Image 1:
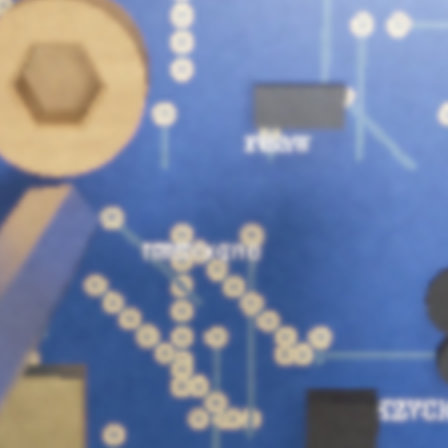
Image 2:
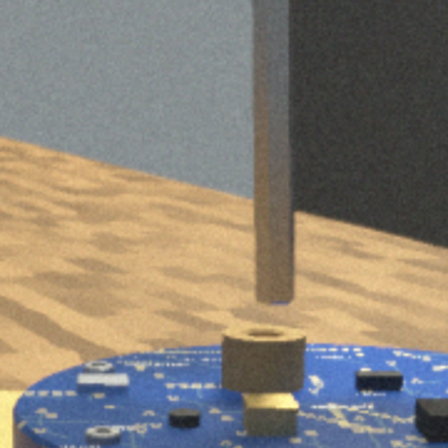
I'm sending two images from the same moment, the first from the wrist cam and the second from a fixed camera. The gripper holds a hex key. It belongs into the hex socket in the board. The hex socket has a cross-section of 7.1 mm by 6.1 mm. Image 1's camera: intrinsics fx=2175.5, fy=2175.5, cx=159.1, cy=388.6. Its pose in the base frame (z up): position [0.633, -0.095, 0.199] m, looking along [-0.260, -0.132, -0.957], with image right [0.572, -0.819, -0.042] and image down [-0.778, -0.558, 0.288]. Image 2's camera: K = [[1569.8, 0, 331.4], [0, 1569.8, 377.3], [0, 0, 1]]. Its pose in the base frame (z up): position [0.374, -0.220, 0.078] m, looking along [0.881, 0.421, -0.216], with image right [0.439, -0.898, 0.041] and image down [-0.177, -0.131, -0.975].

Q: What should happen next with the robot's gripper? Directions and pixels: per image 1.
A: Swing the hex key's rear end 2° right, pivoting on its leading end. Twist it 8° clockwise, as seen from its rear end. Move the hex key 0.5 mm left and 9.5 mm toward the top of the picture. Then guide it straight in.
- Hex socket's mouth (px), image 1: [56, 87]
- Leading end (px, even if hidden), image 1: [57, 223]
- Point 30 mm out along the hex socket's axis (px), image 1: [17, 158]
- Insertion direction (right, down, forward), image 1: [0.04, -0.29, 0.96]
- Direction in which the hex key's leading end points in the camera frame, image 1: [0.08, -0.28, 0.96]
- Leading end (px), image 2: [275, 302]
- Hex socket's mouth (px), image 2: [264, 332]
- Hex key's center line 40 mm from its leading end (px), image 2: [273, 48]
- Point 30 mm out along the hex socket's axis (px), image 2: [270, 152]
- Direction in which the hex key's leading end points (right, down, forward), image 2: [0.00, 0.98, 0.21]
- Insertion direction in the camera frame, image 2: [-0.04, 0.98, 0.22]
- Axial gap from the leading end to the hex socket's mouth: 6.9 mm
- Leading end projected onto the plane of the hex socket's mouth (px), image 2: [274, 344]
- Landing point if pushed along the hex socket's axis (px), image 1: [64, 205]
